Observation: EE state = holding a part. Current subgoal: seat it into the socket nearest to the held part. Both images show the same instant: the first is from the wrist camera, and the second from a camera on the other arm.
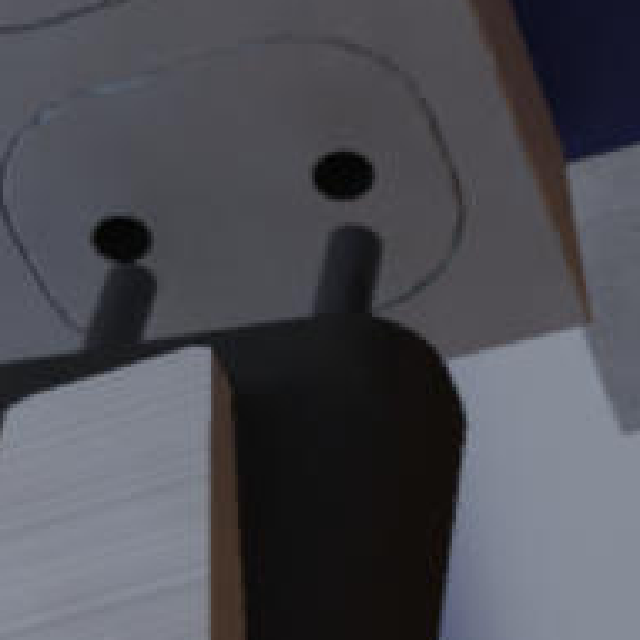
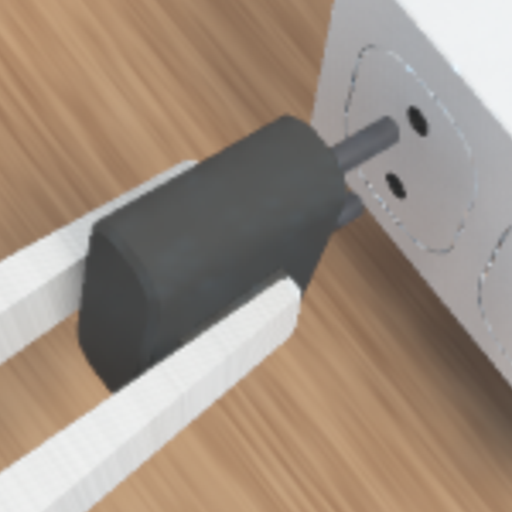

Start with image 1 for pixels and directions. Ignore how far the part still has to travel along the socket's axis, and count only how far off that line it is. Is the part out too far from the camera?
Yes

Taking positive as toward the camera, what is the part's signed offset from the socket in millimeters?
-1.2 mm

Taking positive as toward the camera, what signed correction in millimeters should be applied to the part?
+1.2 mm

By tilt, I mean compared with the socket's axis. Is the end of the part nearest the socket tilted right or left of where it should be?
right

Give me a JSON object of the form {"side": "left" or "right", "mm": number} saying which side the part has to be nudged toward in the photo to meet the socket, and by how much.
{"side": "left", "mm": 1.1}

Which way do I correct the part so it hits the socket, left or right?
left

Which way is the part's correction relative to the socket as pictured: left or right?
Left

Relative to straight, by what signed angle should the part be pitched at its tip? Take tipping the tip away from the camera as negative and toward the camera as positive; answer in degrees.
-3°
